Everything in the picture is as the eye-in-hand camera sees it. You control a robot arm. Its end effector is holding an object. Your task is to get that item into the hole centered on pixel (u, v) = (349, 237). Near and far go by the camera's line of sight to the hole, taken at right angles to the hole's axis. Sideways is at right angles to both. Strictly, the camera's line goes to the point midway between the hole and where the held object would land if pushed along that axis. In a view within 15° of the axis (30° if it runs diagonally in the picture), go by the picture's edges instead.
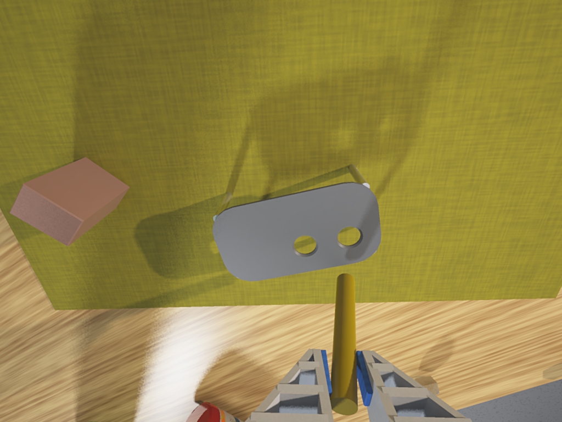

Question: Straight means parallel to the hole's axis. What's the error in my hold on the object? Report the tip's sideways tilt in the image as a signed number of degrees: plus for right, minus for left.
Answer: 11°
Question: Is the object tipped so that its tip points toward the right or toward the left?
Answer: Its tip points toward the right.
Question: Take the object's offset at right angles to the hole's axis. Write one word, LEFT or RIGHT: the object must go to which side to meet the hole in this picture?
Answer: RIGHT
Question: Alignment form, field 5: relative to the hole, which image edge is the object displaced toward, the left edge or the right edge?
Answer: Left edge
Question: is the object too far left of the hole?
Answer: yes
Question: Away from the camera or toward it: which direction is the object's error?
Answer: Away from the camera.
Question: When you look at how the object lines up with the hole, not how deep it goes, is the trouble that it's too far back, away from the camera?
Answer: Yes
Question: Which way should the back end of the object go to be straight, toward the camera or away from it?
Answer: Away from the camera, by 4°.
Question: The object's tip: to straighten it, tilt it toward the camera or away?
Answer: Toward, by 4°.
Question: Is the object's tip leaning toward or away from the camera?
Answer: It's leaning away from the camera.
